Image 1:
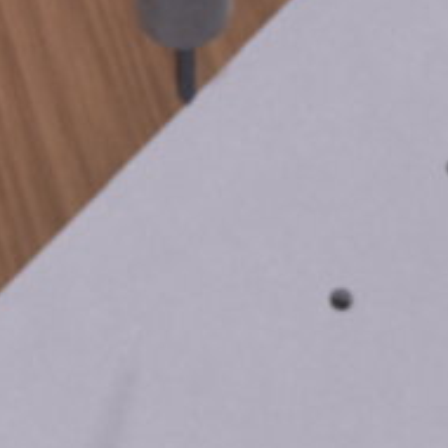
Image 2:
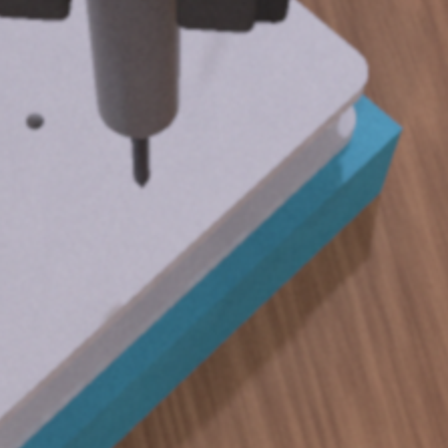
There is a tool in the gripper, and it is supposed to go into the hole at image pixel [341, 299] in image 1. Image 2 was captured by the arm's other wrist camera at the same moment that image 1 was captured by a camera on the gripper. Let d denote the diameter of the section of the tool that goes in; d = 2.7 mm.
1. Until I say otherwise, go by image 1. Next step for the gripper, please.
Move the tool 24 mm right and 18 mm toward the camera. Then guide it straight in.
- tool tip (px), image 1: [187, 105]
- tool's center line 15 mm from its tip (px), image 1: [185, 54]
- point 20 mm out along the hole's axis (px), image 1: [354, 251]
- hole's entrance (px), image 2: [34, 121]
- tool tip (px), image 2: [142, 187]
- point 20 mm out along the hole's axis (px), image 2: [21, 64]
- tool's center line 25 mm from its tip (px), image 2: [138, 111]
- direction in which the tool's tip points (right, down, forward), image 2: [0.00, 0.40, 0.92]
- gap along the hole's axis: 20 mm
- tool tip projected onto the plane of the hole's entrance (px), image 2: [145, 235]
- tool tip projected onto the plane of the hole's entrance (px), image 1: [188, 163]

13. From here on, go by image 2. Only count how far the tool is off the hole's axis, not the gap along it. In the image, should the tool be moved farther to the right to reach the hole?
No

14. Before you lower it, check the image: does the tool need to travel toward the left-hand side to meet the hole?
Yes

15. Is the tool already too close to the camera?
Yes

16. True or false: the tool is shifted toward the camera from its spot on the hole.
True
